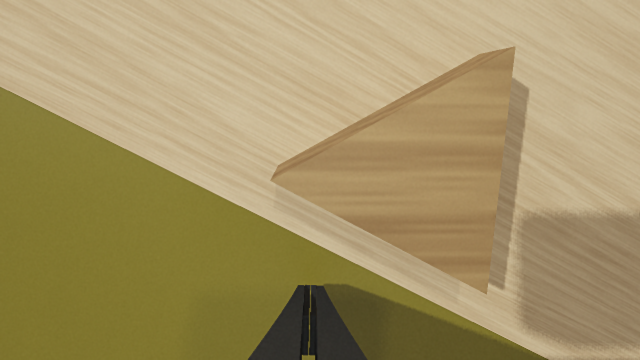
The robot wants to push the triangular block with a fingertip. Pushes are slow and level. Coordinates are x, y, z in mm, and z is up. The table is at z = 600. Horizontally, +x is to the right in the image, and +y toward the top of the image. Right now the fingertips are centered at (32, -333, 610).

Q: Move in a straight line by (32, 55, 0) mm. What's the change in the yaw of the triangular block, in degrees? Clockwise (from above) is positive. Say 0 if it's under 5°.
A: 31

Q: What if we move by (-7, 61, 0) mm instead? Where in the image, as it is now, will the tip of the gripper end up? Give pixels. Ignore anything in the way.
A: (286, 113)

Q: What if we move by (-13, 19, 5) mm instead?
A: (265, 255)

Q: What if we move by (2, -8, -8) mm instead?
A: (316, 311)

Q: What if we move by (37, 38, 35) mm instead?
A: (478, 234)
